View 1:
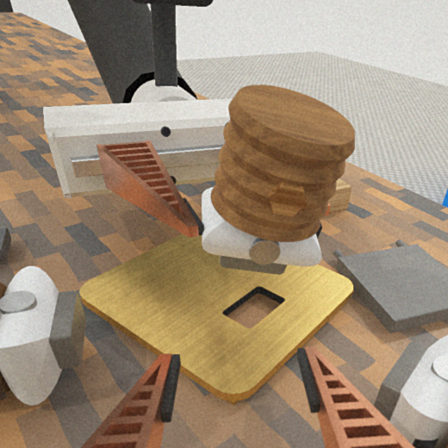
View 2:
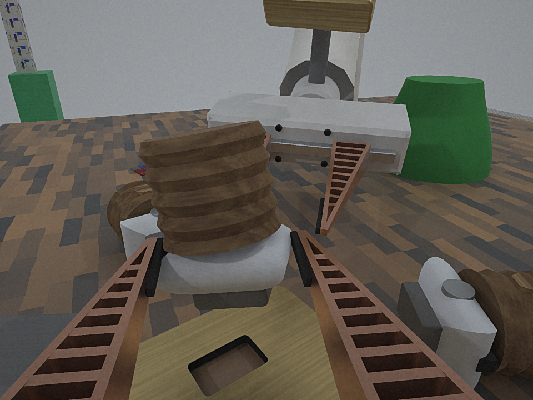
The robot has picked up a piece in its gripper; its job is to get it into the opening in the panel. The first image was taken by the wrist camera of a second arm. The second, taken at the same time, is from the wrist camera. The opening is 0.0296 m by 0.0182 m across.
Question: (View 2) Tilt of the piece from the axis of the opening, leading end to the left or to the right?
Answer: right
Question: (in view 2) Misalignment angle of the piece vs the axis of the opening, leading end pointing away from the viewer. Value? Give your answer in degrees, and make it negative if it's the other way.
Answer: -12
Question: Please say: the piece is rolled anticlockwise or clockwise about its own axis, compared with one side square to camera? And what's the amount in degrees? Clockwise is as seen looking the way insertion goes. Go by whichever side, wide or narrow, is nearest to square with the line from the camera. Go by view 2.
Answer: 21° clockwise
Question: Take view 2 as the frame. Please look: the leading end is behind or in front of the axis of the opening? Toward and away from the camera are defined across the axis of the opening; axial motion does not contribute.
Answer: behind
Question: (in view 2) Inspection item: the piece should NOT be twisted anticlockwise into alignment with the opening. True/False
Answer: False
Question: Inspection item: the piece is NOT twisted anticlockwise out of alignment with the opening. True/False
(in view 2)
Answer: True
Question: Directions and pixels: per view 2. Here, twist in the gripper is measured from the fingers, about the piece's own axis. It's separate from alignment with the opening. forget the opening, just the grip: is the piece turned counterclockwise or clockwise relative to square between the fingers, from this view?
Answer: clockwise
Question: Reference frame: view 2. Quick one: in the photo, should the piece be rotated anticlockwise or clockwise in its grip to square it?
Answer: It should be rotated anticlockwise in its grip.
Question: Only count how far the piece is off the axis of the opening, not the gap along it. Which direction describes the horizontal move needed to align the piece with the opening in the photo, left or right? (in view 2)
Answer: Left
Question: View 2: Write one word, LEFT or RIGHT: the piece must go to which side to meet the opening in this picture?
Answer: LEFT
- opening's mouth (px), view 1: (254, 306)
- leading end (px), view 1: (250, 258)
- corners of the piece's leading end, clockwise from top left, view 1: (218, 241), (277, 250), (282, 275), (220, 267)
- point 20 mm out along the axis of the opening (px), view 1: (255, 272)
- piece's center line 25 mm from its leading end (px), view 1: (265, 211)
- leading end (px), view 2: (236, 296)
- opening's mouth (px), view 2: (228, 362)
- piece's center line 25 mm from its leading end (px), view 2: (223, 236)
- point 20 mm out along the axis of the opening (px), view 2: (226, 326)
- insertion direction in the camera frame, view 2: [0.00, 0.90, 0.43]
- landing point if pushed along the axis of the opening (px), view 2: (238, 354)
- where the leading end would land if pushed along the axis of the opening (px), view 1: (248, 312)
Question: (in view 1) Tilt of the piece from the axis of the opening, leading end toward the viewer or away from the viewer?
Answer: away
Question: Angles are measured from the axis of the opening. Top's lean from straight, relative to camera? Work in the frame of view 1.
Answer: 7° toward the camera.
